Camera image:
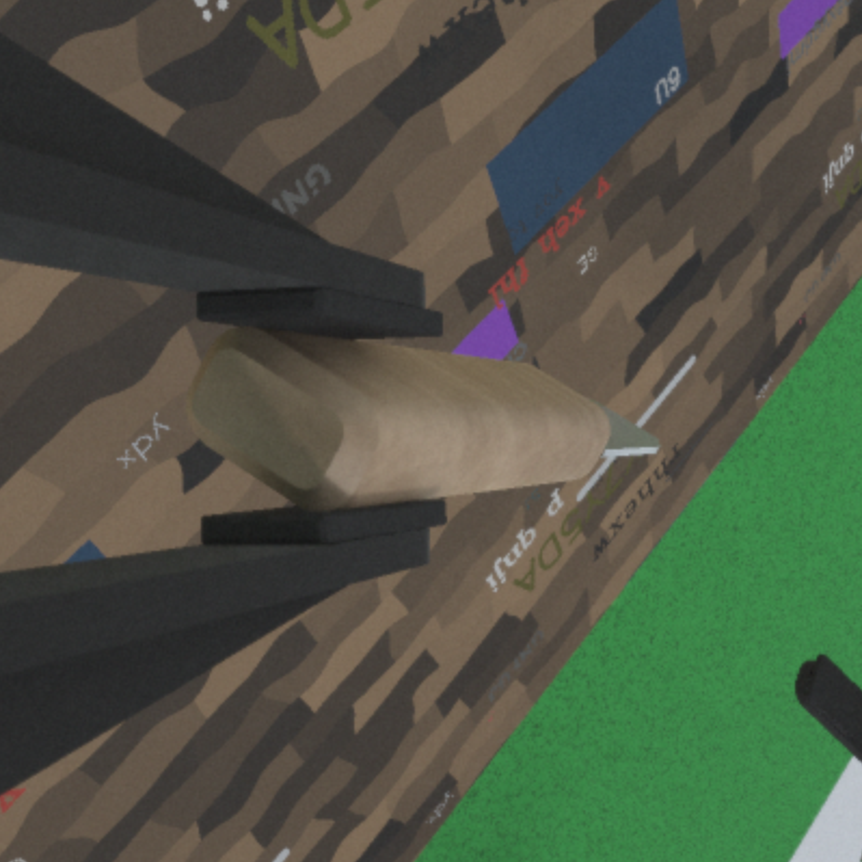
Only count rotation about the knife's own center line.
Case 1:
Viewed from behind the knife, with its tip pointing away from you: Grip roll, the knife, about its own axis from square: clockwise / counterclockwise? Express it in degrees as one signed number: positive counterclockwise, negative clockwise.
-31

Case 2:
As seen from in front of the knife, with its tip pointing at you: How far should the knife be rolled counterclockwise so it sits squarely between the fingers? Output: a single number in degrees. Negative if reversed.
-31

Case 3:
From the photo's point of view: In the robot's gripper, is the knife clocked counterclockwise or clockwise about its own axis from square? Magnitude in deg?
Clockwise, 31°
